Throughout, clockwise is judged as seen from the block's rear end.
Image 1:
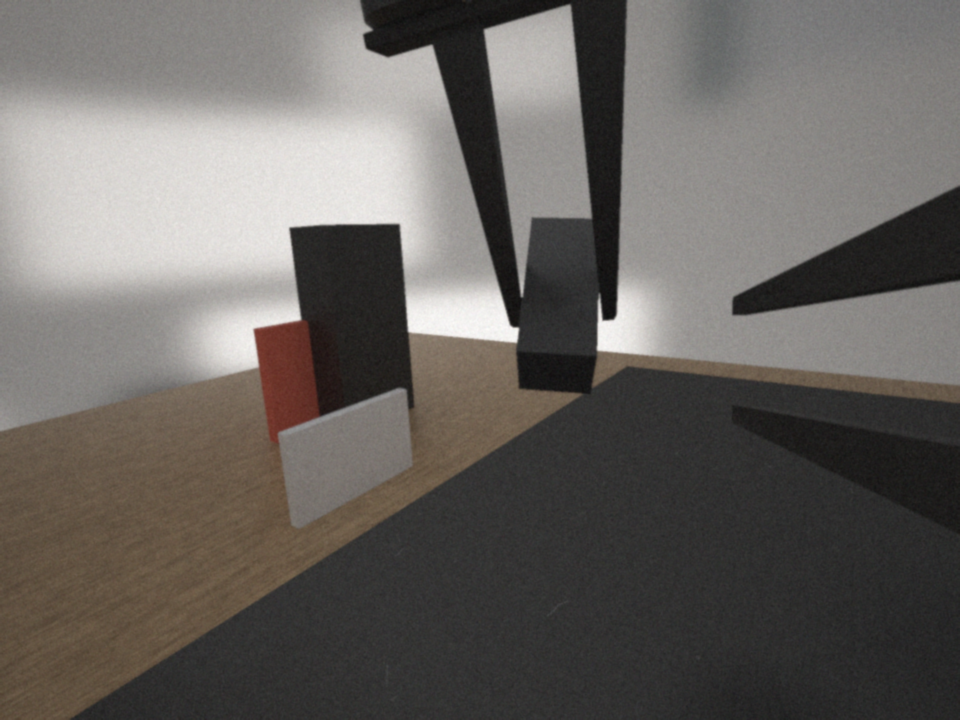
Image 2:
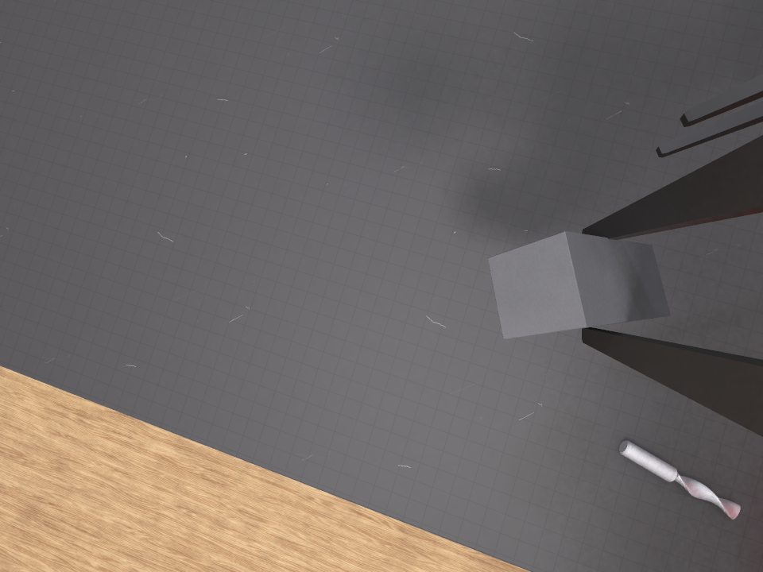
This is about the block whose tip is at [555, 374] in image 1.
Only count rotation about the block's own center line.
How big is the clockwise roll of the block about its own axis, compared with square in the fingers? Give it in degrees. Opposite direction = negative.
-13
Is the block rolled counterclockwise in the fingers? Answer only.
Yes
